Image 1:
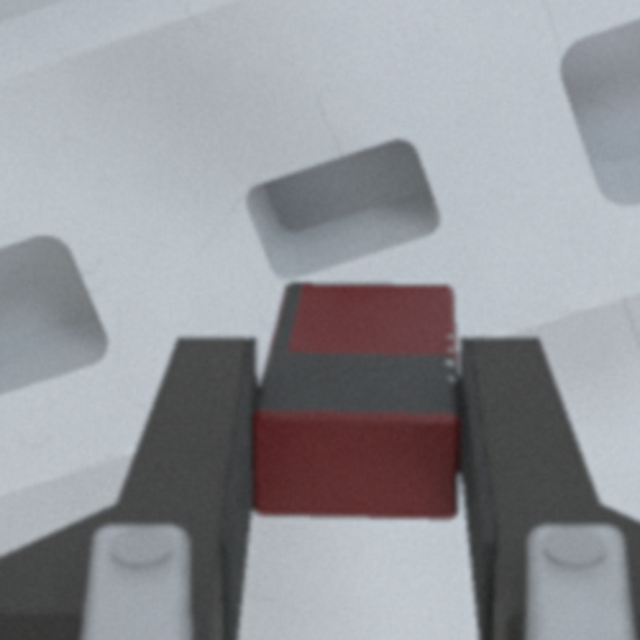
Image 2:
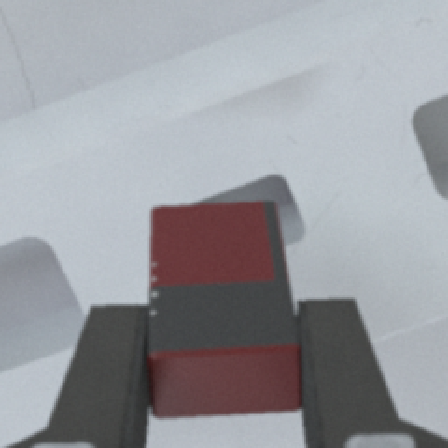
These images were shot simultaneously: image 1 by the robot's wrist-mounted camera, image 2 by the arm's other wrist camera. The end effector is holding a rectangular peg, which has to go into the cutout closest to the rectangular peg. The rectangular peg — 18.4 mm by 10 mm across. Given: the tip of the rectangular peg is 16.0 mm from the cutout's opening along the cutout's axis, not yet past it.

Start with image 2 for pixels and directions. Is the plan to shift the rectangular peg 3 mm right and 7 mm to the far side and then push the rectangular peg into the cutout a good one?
Not yet. Tilt the rectangular peg's tail end 5° to the near side, pivoting on its tip. Turn it 19° counterclockwise, as seen from its tail end. Then make that move, and slide it straight in.
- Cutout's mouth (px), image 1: (343, 210)
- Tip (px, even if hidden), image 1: (369, 325)
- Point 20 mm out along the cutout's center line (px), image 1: (339, 280)
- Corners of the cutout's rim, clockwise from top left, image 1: (239, 190), (411, 133), (446, 230), (277, 284)
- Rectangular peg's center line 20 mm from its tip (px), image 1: (361, 398)
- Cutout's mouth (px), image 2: (235, 226)
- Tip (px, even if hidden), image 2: (214, 231)
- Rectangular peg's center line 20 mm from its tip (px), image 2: (220, 310)
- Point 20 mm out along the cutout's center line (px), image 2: (237, 286)
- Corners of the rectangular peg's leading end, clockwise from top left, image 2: (154, 207), (273, 201), (274, 254), (157, 259)
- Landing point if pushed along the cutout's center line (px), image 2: (214, 186)
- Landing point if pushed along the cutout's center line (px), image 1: (369, 266)

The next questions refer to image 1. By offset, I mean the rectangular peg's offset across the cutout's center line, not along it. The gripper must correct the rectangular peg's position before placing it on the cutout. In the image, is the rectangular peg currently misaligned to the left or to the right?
To the right

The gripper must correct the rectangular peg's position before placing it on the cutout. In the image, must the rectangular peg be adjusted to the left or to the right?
To the left
